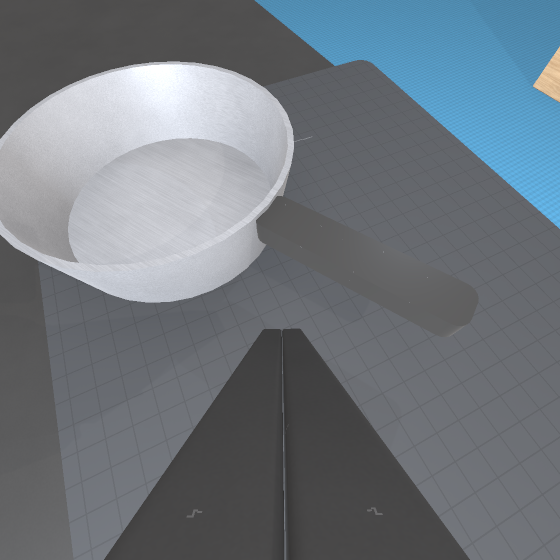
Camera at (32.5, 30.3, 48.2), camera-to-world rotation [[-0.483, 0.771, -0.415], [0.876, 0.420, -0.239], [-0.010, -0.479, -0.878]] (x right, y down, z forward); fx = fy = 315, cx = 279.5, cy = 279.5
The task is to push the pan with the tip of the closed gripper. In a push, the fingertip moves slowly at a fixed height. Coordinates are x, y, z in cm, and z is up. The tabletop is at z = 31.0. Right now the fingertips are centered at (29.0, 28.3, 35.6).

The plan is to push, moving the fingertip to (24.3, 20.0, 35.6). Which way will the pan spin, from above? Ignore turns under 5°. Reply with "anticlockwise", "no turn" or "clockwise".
no turn
